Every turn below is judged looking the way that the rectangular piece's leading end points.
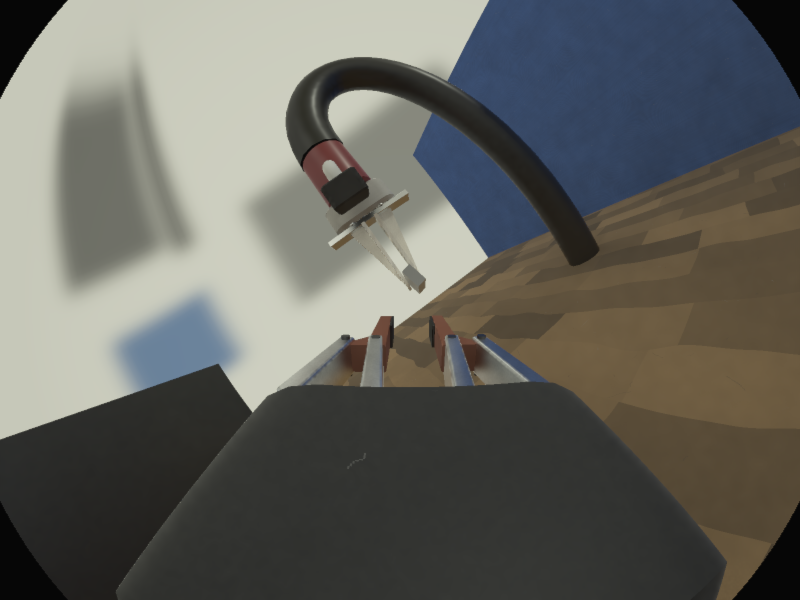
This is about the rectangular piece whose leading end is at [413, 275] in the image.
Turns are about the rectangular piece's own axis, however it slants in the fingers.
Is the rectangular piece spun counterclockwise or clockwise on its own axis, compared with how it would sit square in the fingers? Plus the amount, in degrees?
13 degrees clockwise
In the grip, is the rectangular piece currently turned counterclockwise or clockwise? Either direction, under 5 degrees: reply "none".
clockwise
